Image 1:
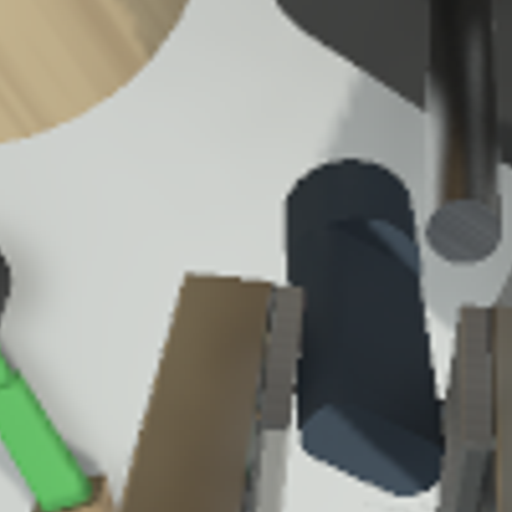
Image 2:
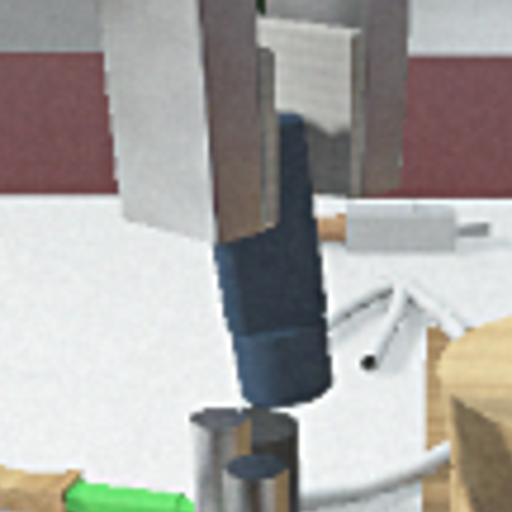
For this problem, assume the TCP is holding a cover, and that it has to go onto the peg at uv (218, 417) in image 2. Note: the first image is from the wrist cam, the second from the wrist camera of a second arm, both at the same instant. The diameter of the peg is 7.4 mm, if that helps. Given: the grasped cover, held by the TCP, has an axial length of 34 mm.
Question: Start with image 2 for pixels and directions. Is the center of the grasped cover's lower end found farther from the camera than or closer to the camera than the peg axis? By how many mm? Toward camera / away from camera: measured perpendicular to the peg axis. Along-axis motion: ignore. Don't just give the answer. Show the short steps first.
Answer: Image 2: leading end at (287, 388), peg at (218, 417)
Image 1: leading end at (347, 211), peg at (463, 232)
Let g be the gap along the axis, d the offset away from image 2's camera, and s the offset to the right in image 2
s ≈ 8.9 mm
In image 2 it looks 3.6 mm out along the axis: 0.92 g + 0.39 d - 0.01 s = 3.6
In image 1 it looks -11.0 mm across the axis (right is positive): -0.82 d - 0.58 s = -11.0
Solving: g = 1.0 mm, d = 7.1 mm
So: farther, 7.1 mm
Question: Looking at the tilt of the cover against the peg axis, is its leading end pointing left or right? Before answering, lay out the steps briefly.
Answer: Leading end at (287, 388)
20 mm back along its center line: (265, 238)
If it were straight, that would be at (284, 235)
The difference has a component of 19.9 px left
At about 8.1 px/mm, that's 19.9 / 8.1 = 2.5 mm
Its tail end leans asin(2.5 / 20) = 7° that way, so its leading end points right
So: right
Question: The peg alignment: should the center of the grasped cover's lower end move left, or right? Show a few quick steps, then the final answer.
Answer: Leading end at (287, 388), peg at (218, 417)
Gap along the axis ≈ 0.9 mm
Pushed straight on, it lands at (287, 395)
Its miss has a component of 69.1 px right
Scale that way ≈ 7.73 px/mm
Offset = 69.1 / 7.73 = 8.9 mm
So: left
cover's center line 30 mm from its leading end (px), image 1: (371, 422)
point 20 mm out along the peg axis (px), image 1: (465, 354)
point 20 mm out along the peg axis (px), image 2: (212, 261)
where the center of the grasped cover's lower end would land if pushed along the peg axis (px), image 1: (348, 206)
